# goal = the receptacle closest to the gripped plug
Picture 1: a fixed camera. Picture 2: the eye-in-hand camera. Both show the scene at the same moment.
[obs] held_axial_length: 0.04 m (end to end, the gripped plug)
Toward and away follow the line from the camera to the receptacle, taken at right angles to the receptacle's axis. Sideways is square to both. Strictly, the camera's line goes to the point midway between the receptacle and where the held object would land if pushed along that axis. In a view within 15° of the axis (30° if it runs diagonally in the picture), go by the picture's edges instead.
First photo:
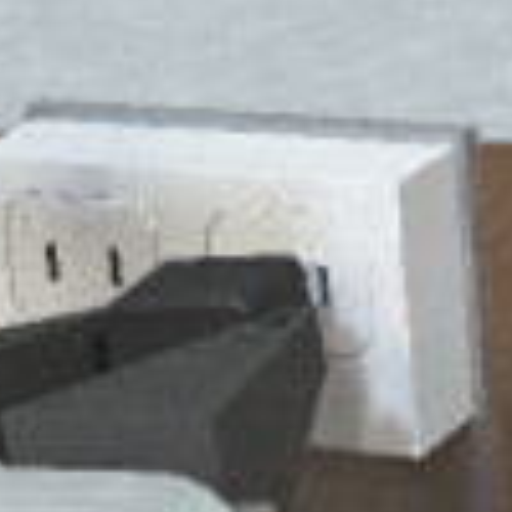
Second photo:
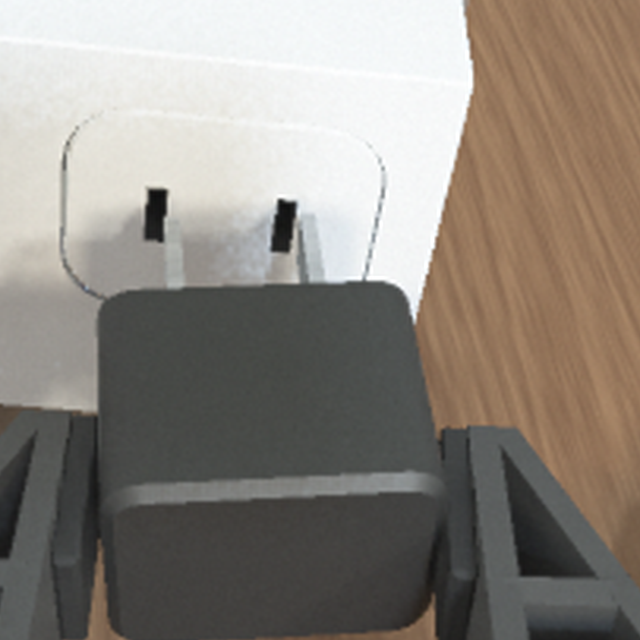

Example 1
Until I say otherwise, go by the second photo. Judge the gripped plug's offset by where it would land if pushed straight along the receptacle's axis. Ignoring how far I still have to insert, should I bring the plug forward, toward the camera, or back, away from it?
I should bring it back.
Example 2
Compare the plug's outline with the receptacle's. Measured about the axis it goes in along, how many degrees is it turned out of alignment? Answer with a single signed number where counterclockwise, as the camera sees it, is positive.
+5 degrees
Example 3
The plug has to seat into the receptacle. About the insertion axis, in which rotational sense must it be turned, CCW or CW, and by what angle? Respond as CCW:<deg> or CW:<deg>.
CW:5
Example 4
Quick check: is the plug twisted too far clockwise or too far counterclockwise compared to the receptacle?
counterclockwise
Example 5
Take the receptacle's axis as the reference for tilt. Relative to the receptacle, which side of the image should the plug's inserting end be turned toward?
Right
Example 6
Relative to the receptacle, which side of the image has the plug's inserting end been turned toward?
Left
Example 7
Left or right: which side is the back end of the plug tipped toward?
Right
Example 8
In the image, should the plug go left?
Yes
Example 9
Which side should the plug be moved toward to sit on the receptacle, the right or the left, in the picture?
left
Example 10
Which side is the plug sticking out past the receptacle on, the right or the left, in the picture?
right
